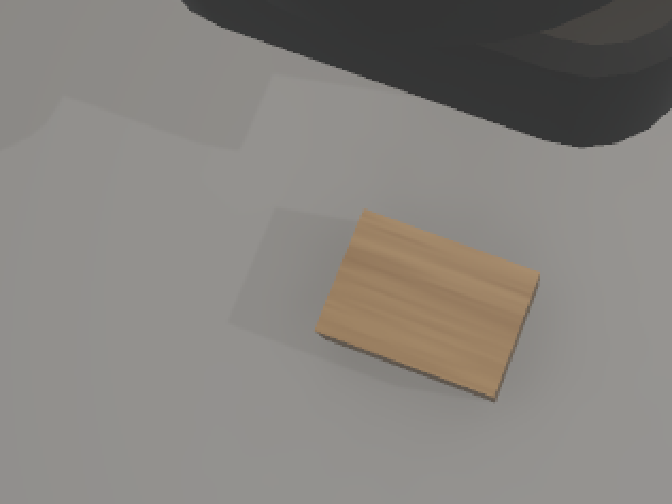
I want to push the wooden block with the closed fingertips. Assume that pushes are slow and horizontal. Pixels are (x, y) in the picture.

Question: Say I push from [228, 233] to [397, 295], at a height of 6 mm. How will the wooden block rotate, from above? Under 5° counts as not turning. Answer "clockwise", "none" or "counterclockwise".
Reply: none

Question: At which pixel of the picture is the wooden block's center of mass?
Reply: [430, 306]

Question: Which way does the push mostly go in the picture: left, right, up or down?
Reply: right
